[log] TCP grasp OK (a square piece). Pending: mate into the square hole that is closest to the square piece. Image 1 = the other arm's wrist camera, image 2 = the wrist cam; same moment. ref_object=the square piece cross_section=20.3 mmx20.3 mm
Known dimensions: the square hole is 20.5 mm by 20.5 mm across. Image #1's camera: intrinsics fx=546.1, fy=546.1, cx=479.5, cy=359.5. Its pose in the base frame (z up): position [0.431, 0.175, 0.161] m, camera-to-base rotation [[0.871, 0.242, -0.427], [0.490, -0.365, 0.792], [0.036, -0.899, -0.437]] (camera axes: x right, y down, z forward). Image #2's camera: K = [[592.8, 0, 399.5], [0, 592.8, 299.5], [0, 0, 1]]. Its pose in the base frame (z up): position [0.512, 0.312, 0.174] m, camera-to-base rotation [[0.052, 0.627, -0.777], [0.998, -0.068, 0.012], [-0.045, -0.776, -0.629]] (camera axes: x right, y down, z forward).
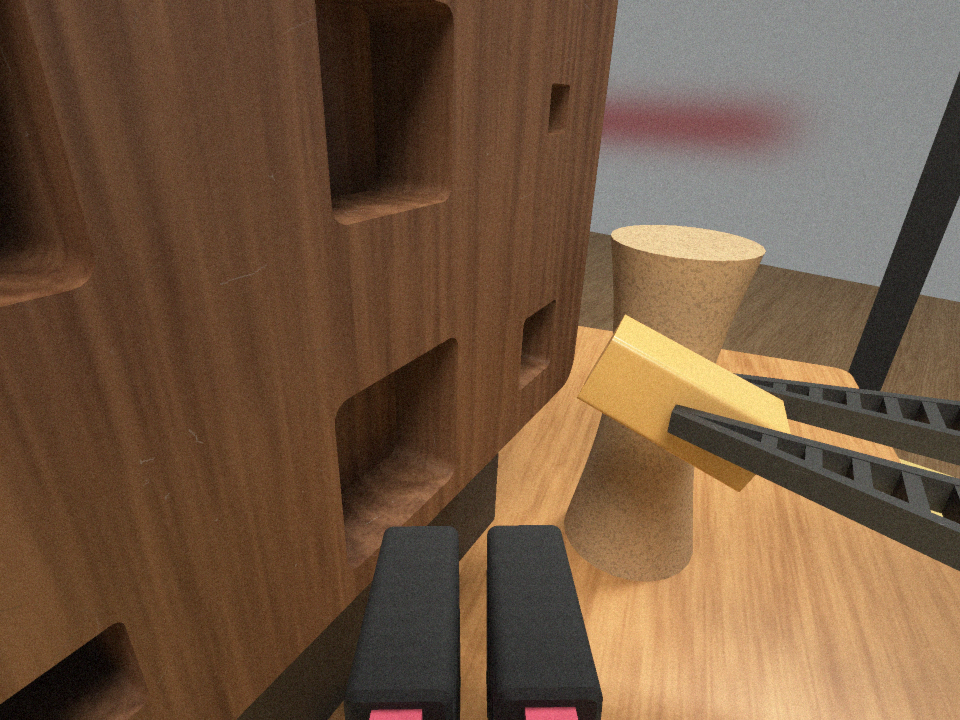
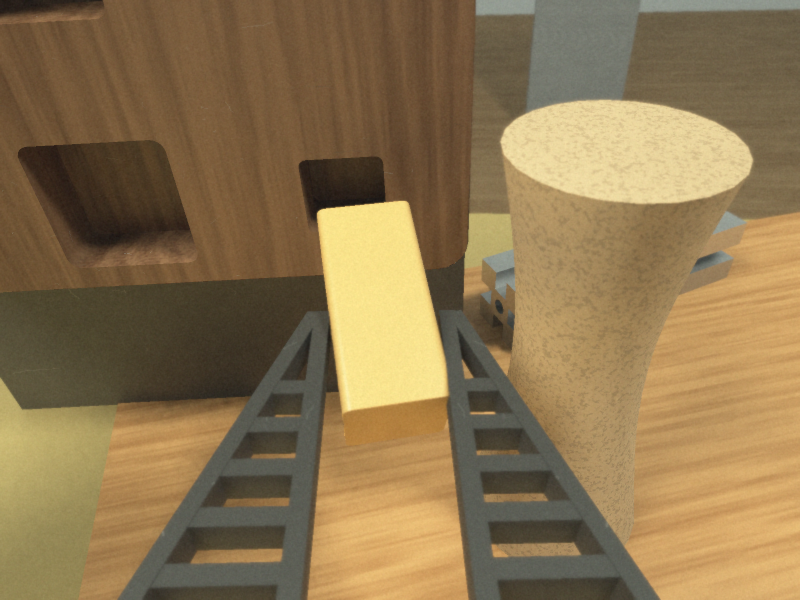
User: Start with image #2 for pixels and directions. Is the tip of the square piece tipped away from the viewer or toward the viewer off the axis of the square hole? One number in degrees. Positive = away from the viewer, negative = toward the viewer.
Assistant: -19
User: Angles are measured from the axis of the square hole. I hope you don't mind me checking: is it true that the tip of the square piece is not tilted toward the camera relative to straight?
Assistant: No
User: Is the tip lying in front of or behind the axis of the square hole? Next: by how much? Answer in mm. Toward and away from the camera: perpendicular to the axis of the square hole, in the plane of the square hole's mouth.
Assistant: 0 mm
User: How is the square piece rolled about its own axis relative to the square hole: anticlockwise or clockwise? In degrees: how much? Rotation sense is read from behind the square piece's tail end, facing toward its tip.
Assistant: Clockwise, 3 degrees
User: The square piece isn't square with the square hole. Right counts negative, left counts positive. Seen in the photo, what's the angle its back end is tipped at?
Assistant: -10°
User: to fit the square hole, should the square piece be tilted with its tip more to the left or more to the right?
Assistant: right
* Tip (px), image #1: [601, 355]
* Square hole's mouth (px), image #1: [538, 344]
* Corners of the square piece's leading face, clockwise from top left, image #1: [625, 312], [613, 337], [575, 400], [591, 370]
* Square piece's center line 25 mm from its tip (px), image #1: [686, 403]
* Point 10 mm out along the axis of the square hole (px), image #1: [572, 353]
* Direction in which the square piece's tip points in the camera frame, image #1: [-0.85, -0.50, 0.16]
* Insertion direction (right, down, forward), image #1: [-0.86, -0.25, 0.45]
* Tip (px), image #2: [363, 233]
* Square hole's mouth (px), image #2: [344, 196]
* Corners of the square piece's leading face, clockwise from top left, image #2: [316, 209], [409, 200], [404, 254], [322, 263]
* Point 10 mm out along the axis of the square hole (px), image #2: [342, 217]
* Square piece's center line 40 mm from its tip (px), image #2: [392, 395]
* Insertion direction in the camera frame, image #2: [-0.03, -0.63, 0.78]
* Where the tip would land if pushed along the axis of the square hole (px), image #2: [364, 198]
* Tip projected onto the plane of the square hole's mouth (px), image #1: [545, 341]
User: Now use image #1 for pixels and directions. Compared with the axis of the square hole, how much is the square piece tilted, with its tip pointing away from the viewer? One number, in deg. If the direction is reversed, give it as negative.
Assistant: -16
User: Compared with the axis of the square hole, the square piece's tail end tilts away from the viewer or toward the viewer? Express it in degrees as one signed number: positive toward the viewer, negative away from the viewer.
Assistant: -16
